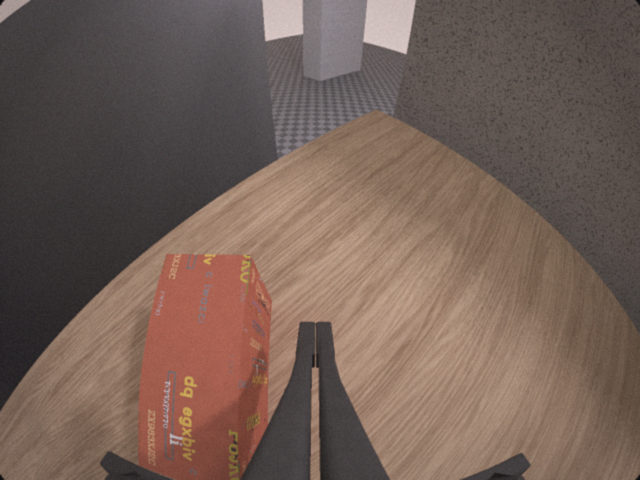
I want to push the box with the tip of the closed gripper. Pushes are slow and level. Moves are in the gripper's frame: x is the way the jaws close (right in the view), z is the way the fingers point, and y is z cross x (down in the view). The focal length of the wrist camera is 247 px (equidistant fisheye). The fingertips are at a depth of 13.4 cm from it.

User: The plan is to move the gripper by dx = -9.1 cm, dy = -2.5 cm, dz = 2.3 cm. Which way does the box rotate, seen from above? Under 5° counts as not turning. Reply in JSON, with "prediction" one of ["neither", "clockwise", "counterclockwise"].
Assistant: {"prediction": "counterclockwise"}
